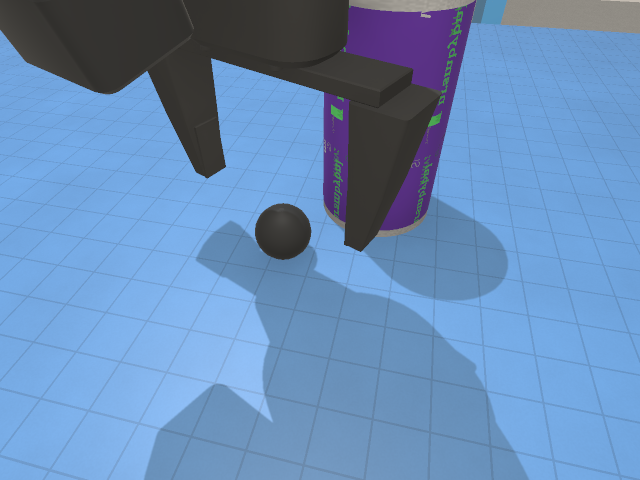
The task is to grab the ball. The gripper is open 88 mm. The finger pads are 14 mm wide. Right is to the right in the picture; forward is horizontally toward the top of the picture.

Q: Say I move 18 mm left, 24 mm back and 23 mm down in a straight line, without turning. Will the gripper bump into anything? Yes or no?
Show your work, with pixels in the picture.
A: Path of the gripper's tip: (278, 201) to (241, 268)
Height above the table: 34 mm to 10 mm
Nothing is in the way.
Answer: No
